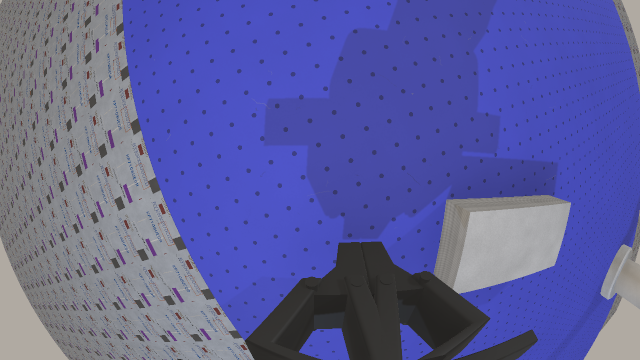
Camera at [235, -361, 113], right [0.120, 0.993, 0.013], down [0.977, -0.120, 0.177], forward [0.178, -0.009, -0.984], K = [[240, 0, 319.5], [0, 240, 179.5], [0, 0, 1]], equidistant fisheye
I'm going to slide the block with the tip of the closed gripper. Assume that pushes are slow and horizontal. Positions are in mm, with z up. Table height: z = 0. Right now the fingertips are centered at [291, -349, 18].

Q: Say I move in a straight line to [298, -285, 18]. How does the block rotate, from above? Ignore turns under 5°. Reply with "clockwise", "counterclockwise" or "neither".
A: neither

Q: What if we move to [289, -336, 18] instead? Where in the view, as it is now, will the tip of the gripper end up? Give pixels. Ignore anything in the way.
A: [385, 253]

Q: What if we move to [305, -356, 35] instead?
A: [350, 310]

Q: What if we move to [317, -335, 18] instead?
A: [387, 300]

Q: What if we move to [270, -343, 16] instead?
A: [368, 216]
